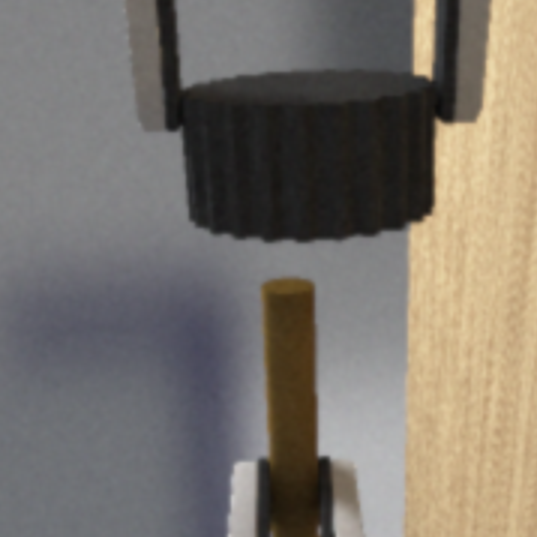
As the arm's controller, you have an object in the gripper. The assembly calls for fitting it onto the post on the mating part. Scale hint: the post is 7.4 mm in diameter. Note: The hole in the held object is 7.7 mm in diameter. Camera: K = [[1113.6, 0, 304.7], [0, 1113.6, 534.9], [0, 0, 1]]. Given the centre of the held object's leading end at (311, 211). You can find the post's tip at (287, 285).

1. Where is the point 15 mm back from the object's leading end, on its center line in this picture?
(307, 94)
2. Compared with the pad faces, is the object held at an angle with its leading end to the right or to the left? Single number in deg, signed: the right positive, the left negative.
1.2
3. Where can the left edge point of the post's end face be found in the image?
(261, 286)
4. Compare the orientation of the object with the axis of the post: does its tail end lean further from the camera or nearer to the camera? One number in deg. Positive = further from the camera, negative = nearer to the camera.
0.3
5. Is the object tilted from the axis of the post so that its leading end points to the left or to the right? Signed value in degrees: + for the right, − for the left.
0.7
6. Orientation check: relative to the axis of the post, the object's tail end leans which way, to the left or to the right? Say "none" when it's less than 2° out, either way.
none
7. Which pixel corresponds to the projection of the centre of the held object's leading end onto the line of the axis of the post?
(285, 217)
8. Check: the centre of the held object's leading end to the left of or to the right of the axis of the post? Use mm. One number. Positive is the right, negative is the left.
3.5
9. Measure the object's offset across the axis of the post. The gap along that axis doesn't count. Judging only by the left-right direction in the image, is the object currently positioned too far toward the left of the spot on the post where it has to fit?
No
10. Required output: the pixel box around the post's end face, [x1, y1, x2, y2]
[261, 277, 314, 293]
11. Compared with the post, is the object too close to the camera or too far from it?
Too far
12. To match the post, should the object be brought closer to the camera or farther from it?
Closer
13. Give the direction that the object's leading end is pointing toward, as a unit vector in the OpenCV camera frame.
[0.04, 0.87, 0.49]
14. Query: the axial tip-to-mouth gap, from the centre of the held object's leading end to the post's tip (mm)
9.3 mm
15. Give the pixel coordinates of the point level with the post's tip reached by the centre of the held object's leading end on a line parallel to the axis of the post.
(313, 278)
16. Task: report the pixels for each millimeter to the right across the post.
7.2
